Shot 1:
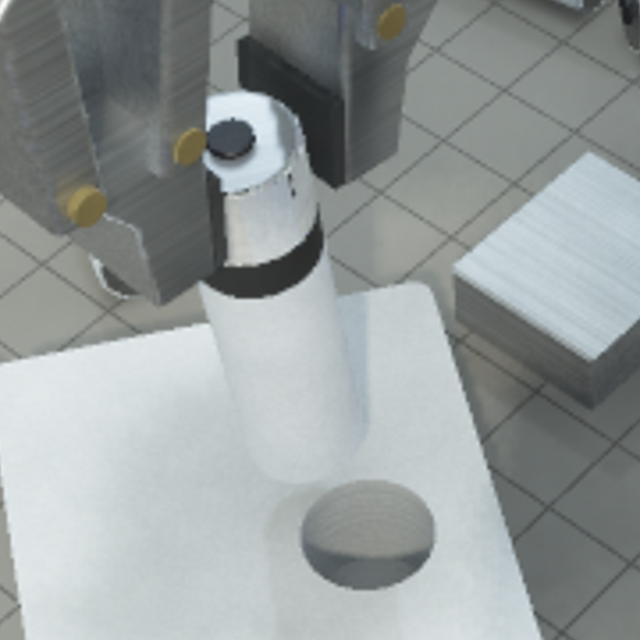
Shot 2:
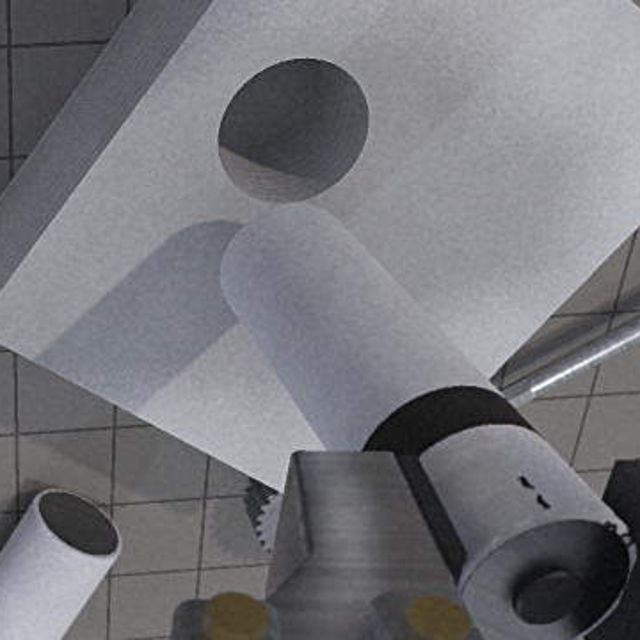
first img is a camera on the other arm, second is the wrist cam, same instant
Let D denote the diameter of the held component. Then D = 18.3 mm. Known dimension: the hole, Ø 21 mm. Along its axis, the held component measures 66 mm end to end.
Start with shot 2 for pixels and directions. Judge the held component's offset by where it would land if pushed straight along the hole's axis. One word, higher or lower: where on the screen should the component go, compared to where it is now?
higher

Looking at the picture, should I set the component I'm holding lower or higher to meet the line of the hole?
higher

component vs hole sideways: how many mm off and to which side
2.3 mm, left

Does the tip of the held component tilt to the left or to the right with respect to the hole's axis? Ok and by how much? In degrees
5° left

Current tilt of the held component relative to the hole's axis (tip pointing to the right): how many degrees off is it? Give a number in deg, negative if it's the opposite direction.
-5
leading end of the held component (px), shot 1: (305, 434)
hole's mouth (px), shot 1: (368, 533)
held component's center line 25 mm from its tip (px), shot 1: (279, 335)
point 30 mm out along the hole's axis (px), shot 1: (355, 411)
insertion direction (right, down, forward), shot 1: [0.03, 0.55, 0.83]
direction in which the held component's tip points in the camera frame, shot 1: [0.09, 0.50, 0.86]
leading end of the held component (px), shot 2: (283, 263)
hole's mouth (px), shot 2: (293, 133)
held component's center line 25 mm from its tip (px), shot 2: (360, 359)
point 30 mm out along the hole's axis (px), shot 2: (369, 228)
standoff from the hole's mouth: 9.8 mm
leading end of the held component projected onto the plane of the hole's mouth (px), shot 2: (264, 232)
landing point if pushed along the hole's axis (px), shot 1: (310, 473)
